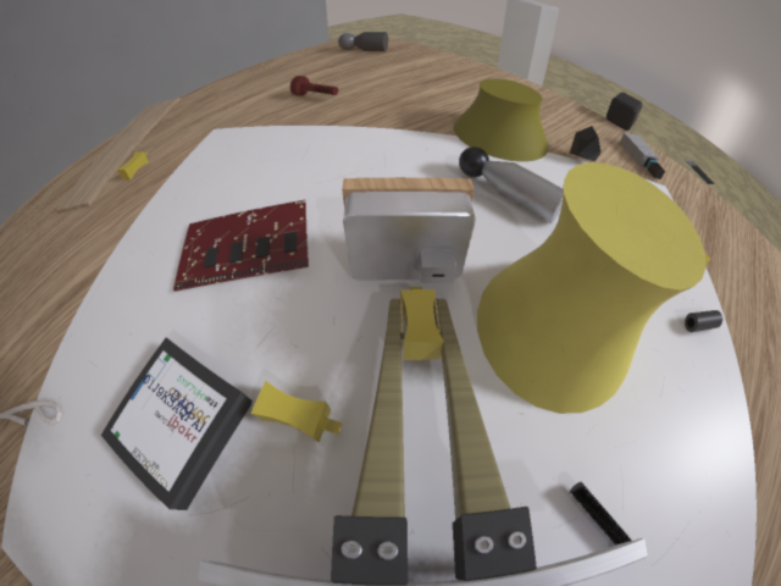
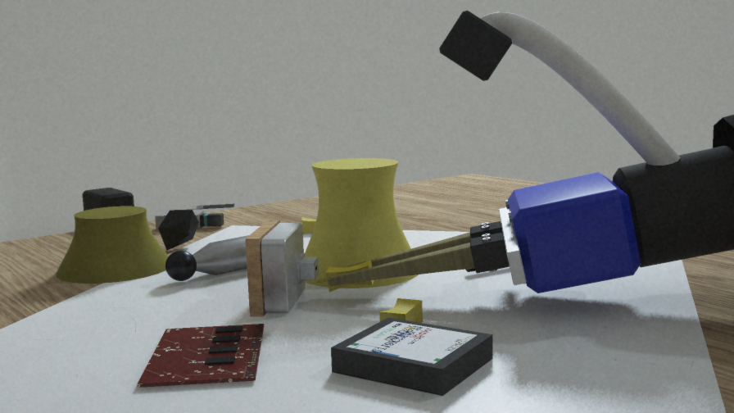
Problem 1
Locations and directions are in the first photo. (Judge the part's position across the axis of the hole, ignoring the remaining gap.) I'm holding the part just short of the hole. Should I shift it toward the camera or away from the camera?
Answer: I should shift it toward the camera.
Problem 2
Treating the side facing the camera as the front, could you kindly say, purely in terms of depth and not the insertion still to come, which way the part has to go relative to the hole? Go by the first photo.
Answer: Toward the front
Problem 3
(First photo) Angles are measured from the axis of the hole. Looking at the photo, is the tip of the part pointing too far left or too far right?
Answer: It's pointing too far left.
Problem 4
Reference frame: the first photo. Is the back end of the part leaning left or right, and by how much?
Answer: Right, 2.0°
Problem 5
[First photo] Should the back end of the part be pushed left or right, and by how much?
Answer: Left, 2.0°
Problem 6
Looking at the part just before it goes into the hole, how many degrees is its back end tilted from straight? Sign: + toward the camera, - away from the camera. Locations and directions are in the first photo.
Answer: +8.8°
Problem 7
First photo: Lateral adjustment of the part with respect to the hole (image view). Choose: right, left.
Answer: Right
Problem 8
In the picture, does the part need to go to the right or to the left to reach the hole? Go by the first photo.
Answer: It needs to go to the right.
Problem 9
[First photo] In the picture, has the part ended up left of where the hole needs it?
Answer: Yes
